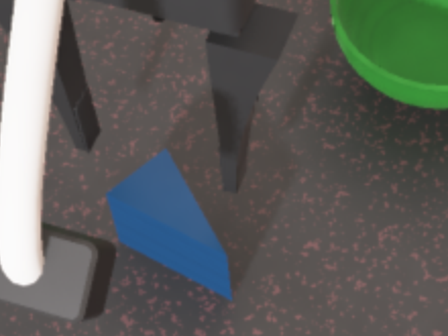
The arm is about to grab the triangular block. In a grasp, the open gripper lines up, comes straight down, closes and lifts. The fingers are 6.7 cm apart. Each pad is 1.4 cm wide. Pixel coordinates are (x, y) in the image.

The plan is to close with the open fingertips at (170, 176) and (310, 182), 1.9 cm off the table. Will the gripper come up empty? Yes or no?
Yes
